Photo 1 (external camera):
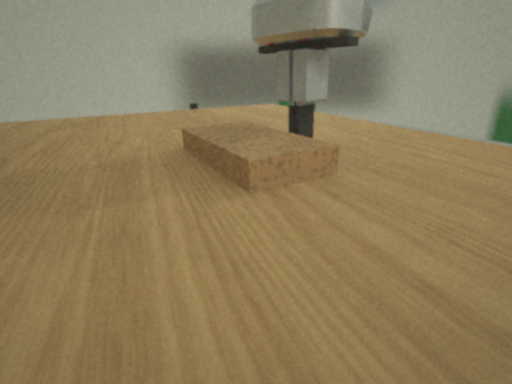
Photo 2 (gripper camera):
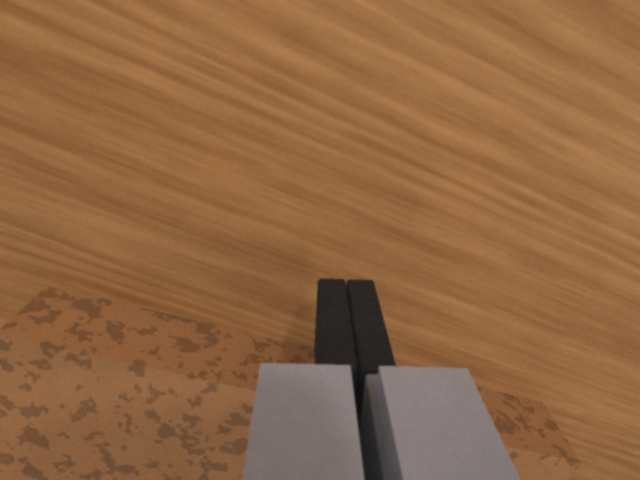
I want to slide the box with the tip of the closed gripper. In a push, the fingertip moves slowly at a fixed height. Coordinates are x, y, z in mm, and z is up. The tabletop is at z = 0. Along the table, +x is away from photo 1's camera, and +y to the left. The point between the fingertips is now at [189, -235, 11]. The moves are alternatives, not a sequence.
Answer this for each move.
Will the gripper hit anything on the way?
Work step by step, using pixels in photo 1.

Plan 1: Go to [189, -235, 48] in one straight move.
Path of the gripper's tip: [300, 139] to [301, 96]
Height above the table: 11 mm to 48 mm
Nothing is in the way.
Answer: No.

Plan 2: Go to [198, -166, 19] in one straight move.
Path of the gripper's tip: [300, 139] to [225, 130]
Height above the table: 11 mm to 19 mm
After 10 mm, a finger hits the box at [277, 138].
Answer: Yes.

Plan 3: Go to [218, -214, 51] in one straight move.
Path of the gripper's tip: [300, 139] to [275, 91]
Height above the table: 11 mm to 51 mm
Nothing is in the way.
Answer: No.

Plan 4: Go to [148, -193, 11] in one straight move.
Path of the gripper's tip: [300, 139] to [253, 151]
Height above the table: 11 mm to 11 mm
After 9 mm, a finger hits the box at [282, 141].
Answer: Yes.

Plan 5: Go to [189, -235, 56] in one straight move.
Path of the gripper's tip: [300, 139] to [302, 87]
Height above the table: 11 mm to 56 mm
Nothing is in the way.
Answer: No.
